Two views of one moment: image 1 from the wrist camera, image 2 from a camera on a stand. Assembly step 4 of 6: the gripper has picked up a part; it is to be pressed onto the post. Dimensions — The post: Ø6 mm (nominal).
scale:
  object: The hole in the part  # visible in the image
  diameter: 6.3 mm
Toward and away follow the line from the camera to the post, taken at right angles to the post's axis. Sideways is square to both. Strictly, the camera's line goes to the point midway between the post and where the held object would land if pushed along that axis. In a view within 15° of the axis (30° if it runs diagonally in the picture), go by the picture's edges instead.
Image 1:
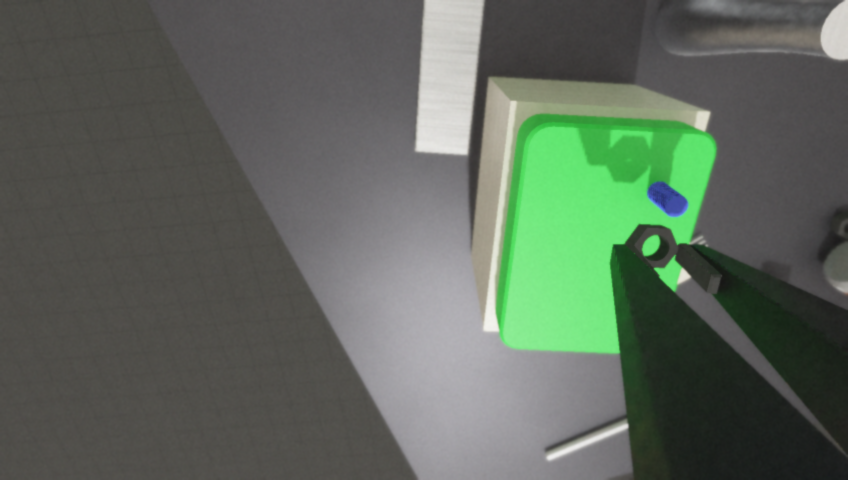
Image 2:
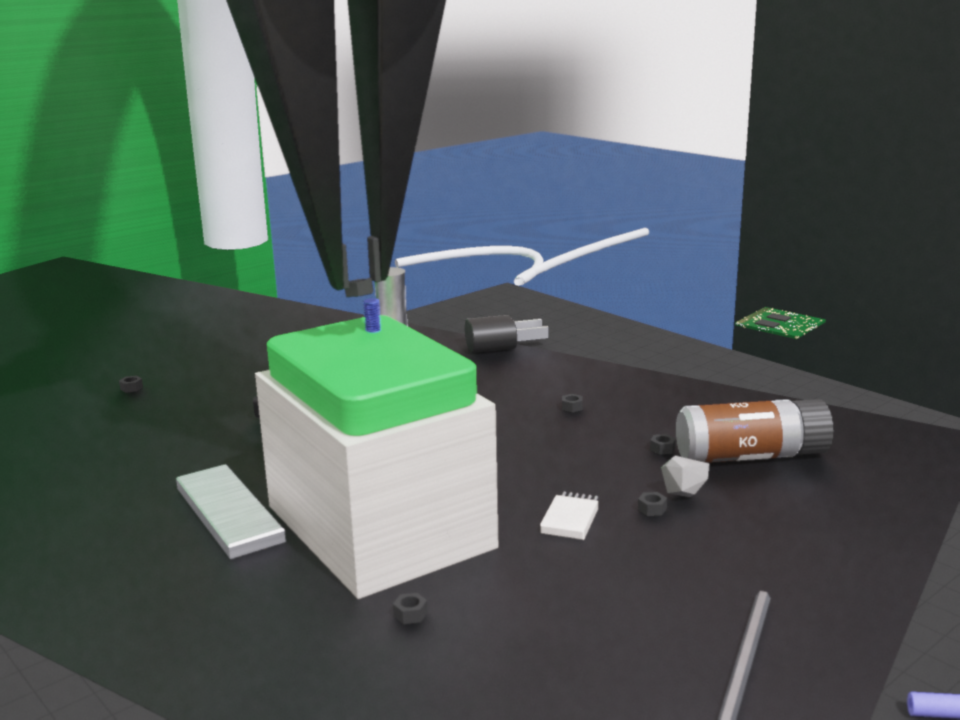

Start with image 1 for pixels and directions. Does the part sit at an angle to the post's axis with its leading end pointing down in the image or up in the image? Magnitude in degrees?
9° down
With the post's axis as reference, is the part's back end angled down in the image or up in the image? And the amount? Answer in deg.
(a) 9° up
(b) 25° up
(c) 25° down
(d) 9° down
a
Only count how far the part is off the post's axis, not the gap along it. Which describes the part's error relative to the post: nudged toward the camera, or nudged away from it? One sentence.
It's nudged toward the camera.
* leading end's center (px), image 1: (646, 243)
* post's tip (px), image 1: (676, 206)
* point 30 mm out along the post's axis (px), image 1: (746, 261)
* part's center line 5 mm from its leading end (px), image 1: (655, 248)
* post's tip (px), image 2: (371, 300)
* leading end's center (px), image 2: (359, 294)
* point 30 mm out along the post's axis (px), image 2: (366, 220)
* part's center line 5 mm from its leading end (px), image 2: (357, 280)
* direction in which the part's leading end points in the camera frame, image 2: [0.13, 0.97, 0.20]
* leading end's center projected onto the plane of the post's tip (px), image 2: (361, 310)
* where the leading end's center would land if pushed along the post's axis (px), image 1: (637, 233)
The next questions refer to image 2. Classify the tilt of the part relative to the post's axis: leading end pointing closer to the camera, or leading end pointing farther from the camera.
closer
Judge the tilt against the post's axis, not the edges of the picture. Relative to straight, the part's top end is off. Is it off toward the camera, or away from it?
away
